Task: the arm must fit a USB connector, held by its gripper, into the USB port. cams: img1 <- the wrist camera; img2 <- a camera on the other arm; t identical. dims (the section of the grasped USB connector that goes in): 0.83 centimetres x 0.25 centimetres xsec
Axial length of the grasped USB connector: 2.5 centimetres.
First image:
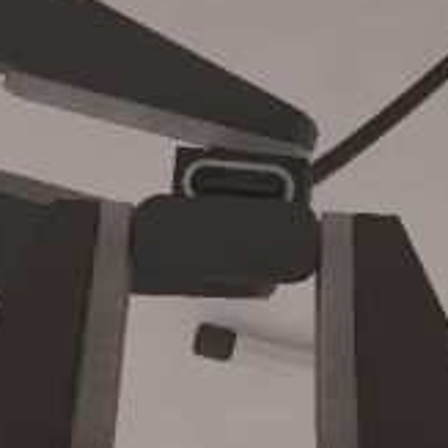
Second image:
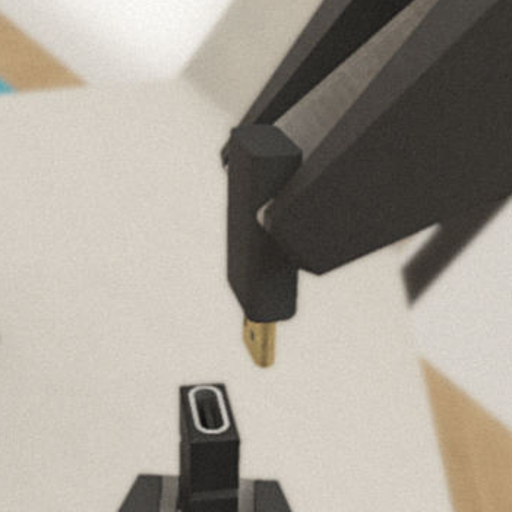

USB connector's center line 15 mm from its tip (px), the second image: (261,232)
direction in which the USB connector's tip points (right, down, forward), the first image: [-0.01, 0.17, 0.99]
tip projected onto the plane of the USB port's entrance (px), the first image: (231,250)
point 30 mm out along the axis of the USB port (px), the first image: (210,155)
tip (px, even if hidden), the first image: (224,247)
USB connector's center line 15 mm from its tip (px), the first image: (225,241)
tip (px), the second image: (258,352)

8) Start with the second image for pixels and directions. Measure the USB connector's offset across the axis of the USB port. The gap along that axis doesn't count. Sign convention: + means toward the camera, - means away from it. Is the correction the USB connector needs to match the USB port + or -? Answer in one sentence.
The correction is +.
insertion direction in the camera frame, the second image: [-0.01, 0.83, 0.55]

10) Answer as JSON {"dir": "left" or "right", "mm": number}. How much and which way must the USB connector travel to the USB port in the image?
{"dir": "left", "mm": 5.7}

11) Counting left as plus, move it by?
5.7 mm
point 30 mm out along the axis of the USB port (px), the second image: (212,175)

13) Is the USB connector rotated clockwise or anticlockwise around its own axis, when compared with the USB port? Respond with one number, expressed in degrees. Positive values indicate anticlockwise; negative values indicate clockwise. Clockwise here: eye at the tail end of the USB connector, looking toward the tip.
2.9
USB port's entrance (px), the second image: (208,408)
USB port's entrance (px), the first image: (238,185)

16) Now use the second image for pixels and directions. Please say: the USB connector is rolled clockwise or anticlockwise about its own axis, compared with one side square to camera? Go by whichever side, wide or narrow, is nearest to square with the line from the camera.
anticlockwise
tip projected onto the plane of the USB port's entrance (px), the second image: (255,405)

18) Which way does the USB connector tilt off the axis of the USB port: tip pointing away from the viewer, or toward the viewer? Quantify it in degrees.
4.2° toward
